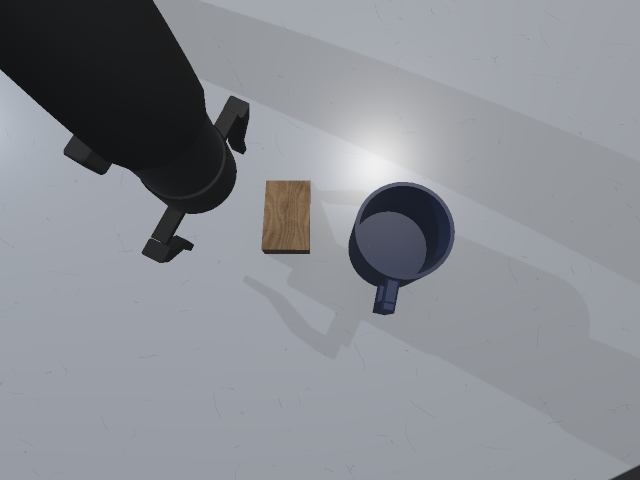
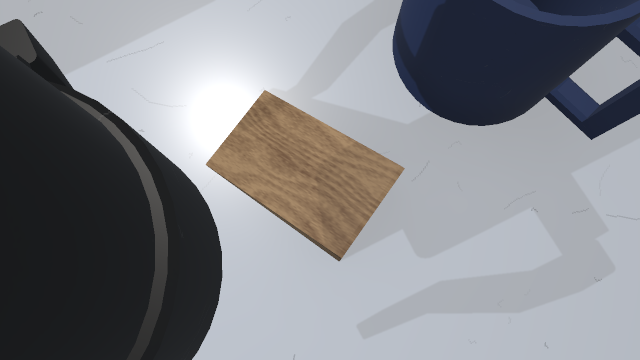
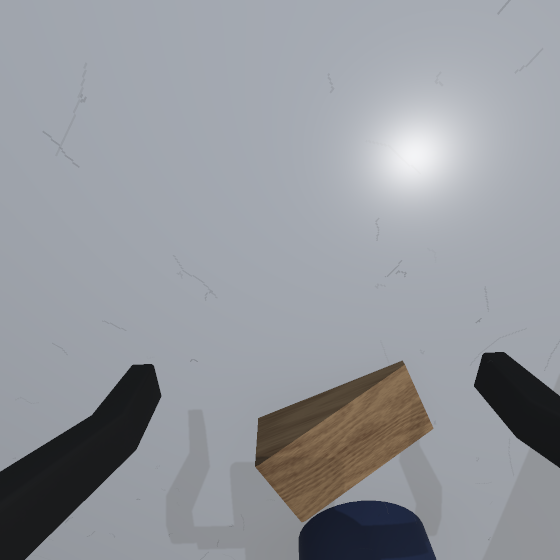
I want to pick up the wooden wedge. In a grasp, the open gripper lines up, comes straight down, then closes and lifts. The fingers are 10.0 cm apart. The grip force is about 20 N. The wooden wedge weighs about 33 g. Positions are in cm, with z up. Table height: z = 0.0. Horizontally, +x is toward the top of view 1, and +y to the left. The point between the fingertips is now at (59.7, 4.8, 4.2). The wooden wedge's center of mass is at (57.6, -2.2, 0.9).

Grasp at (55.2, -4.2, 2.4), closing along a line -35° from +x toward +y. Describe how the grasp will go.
It slips out of the fingers as they lift.
